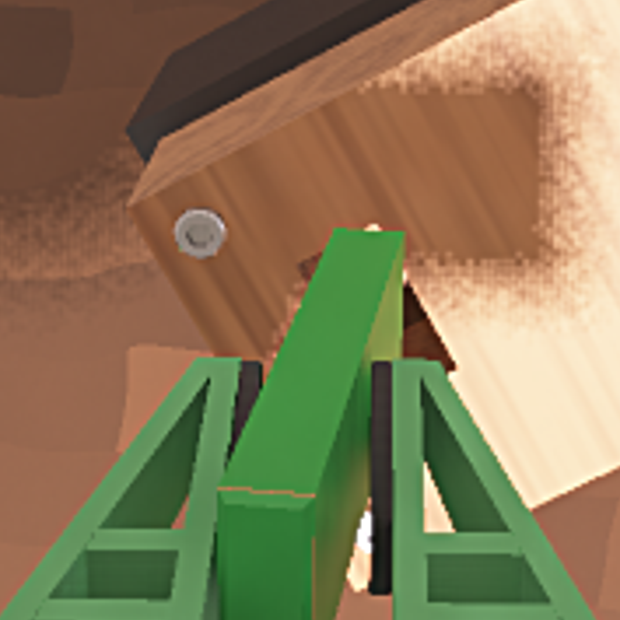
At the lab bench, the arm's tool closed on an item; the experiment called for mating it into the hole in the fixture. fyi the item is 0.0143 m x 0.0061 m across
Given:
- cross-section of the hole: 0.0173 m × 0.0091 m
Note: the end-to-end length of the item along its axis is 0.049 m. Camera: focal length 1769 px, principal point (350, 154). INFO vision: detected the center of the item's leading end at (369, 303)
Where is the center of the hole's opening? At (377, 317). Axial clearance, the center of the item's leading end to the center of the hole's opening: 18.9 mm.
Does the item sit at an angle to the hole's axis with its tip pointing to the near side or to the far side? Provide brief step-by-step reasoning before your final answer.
Tip at (369, 303)
30 mm back along its center line: (313, 461)
If it were straight, that would be at (361, 450)
The difference has a component of 15.3 px to the far side
At about 12.81 px/mm, that's 15.3 / 12.81 = 1.2 mm
Its rear end leans asin(1.2 / 30) = 2° that way, so its tip points to the near side
So: near side
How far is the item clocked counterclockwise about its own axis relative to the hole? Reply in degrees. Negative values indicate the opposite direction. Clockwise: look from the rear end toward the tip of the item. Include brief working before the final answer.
Across its tip, its midline runs from (342, 302) to (396, 305)
Matched to the hole, that would run from (345, 314) to (392, 292)
So it's rolled about 30° clockwise
So: -30
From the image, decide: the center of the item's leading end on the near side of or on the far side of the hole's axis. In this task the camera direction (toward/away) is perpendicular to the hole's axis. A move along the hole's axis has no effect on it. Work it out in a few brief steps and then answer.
Tip at (369, 303), hole at (377, 317)
Gap along the axis ≈ 18.9 mm
Pushed straight in, it lands at (372, 236)
Its miss has a component of 79.8 px to the near side
Scale that way ≈ 9.57 px/mm
Offset = 79.8 / 9.57 = 8.3 mm
So: near side
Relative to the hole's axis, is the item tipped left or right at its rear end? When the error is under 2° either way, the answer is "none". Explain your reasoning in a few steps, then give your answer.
Tip at (369, 303)
30 mm back along its center line: (313, 461)
If it were straight, that would be at (361, 450)
The difference has a component of 47.4 px left
At about 13.96 px/mm, that's 47.4 / 13.96 = 3.4 mm
Its rear end leans asin(3.4 / 30) = 7° that way, so its tip points right
So: left
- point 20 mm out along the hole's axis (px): (374, 397)
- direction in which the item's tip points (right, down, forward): [0.14, -0.30, 0.94]
